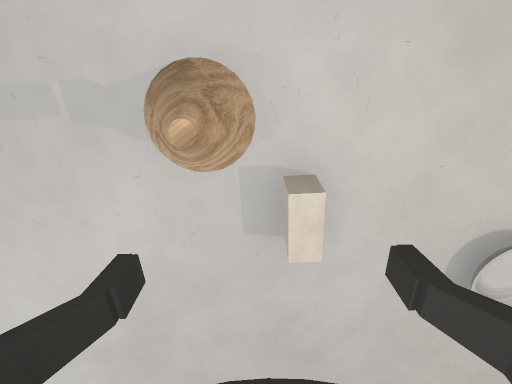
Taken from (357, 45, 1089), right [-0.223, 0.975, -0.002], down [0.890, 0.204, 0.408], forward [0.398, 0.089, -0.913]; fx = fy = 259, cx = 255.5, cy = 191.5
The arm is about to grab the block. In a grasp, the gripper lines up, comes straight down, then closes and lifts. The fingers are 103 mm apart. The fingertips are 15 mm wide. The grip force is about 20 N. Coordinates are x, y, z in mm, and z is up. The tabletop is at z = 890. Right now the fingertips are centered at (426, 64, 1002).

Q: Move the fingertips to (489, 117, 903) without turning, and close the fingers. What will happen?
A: The fingers miss it, and close on air.
